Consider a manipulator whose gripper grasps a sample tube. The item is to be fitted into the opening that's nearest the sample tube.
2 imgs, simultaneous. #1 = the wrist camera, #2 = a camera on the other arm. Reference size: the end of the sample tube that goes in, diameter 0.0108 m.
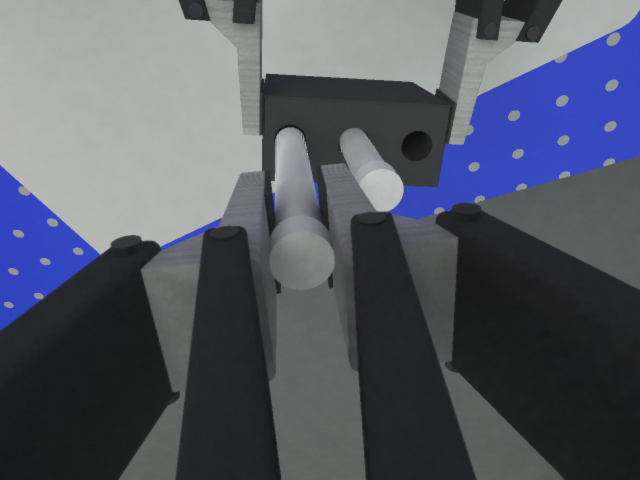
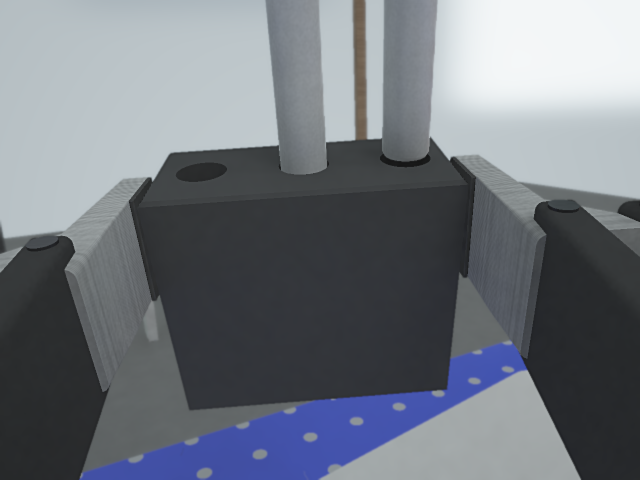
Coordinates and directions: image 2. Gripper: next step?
It's lined up and straight, so push it straight in.
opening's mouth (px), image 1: (290, 140)
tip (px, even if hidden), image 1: (290, 141)
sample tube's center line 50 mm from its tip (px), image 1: (294, 187)
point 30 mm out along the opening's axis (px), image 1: (292, 164)
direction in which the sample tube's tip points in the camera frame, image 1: [-0.08, -0.43, 0.90]
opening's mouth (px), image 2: (405, 157)
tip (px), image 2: (405, 153)
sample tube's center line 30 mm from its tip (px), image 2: (410, 13)
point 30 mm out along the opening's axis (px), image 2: (410, 18)
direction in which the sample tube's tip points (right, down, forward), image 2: [0.05, 0.87, 0.50]
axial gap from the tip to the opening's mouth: 1.0 mm
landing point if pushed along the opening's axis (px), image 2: (405, 157)
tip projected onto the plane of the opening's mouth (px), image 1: (290, 140)
